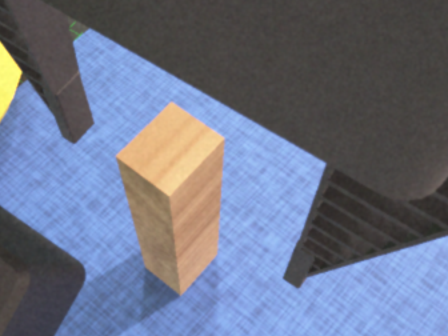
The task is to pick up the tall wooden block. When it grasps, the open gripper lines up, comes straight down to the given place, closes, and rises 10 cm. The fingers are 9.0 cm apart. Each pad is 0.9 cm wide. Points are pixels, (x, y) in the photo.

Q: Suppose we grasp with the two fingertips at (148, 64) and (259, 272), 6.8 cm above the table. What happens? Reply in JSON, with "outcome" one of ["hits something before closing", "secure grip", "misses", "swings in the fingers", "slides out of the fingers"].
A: {"outcome": "slides out of the fingers"}
